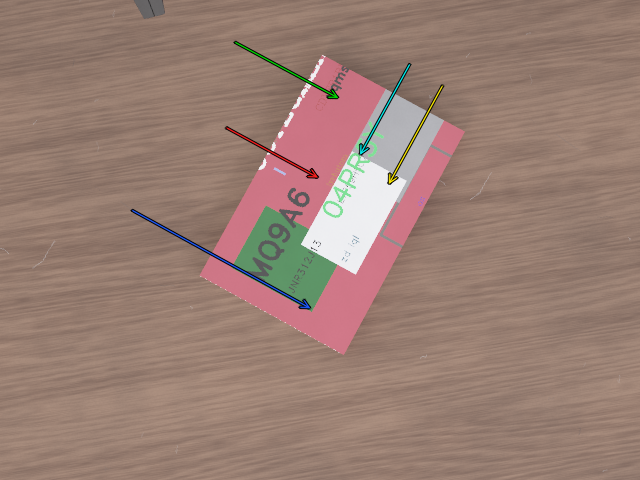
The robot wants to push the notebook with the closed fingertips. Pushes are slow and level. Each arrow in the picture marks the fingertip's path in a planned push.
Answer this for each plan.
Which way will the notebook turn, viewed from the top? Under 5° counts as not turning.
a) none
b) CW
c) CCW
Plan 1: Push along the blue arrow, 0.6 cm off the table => c
